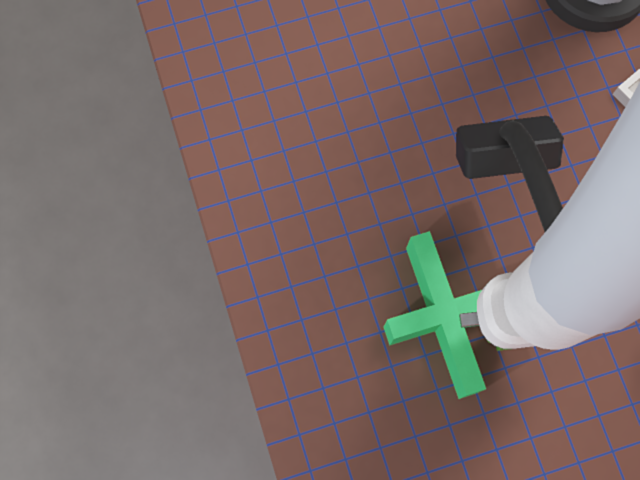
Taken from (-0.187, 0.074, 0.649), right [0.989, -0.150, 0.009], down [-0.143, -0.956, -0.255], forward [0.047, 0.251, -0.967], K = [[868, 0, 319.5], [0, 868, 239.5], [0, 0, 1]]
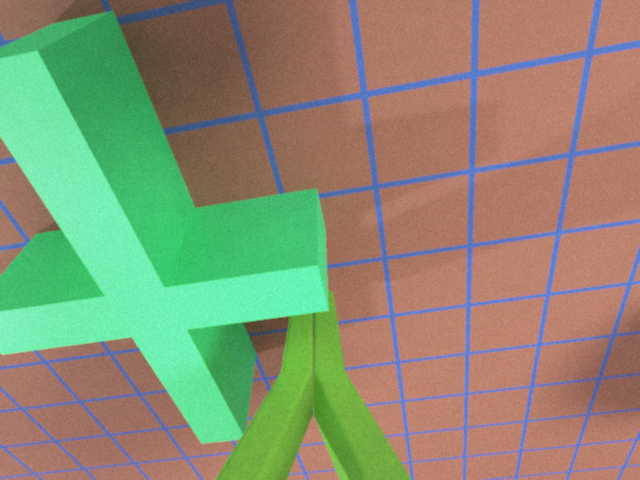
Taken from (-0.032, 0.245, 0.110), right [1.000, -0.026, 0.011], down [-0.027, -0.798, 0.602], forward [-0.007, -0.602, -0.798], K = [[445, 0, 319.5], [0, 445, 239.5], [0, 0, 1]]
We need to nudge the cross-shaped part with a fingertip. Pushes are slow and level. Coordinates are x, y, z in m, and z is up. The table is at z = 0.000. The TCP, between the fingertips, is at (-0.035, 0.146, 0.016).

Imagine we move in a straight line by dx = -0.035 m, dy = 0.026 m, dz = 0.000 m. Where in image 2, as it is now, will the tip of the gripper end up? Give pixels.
(178, 252)

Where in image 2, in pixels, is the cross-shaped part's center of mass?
(165, 267)

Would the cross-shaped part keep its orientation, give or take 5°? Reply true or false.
false

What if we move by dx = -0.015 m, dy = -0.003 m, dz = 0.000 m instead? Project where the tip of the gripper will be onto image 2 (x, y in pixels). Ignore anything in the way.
(265, 324)
